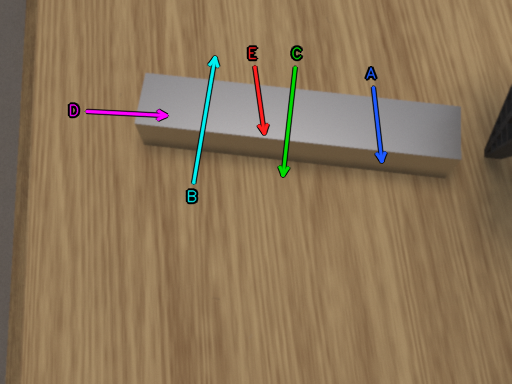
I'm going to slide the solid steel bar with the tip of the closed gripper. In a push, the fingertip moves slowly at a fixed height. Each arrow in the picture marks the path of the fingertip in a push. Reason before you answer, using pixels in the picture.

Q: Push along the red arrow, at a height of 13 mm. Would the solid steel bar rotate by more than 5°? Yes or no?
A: Center of mass: (297, 126)
Path: (254, 66) to (264, 133)
Looking along the push, its line passes 20 mm right of the center of mass.
Pushing on the right turns it counterclockwise.
Answer: Yes
